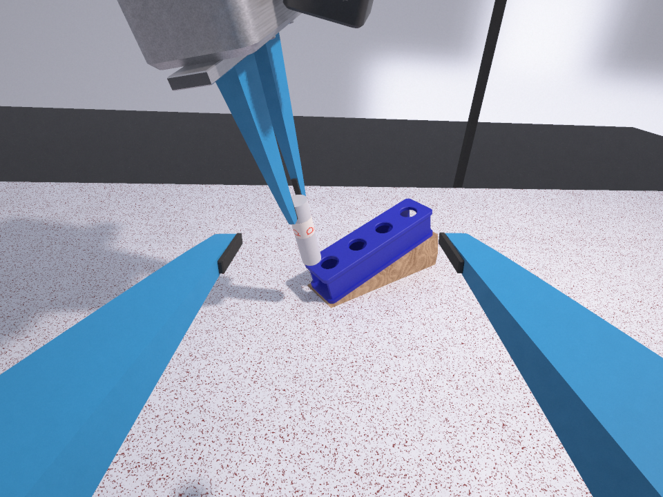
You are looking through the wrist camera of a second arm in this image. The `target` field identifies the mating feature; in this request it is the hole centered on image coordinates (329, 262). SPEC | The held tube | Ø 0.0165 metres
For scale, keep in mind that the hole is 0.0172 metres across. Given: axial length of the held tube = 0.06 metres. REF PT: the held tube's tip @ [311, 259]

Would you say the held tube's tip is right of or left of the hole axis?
Left
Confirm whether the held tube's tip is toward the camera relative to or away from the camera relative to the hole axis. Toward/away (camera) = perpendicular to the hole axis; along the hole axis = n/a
Toward
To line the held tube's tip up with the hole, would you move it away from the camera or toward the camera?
Away
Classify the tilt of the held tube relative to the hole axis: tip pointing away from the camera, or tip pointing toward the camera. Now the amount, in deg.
Away, 0.6°
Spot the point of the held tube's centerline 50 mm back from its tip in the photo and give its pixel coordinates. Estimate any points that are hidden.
[299, 211]
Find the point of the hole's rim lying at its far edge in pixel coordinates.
[327, 256]
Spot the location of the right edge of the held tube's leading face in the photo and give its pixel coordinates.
[320, 257]
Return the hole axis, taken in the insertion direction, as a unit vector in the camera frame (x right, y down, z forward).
[0.19, 0.75, 0.64]
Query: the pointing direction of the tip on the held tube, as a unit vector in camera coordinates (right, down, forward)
[0.16, 0.75, 0.64]
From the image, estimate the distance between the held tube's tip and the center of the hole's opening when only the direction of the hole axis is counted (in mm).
21 mm
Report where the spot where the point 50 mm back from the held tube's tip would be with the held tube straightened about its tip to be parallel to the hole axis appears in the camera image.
[297, 211]
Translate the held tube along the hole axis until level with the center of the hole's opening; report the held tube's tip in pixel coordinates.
[317, 277]
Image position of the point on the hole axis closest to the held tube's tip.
[324, 244]
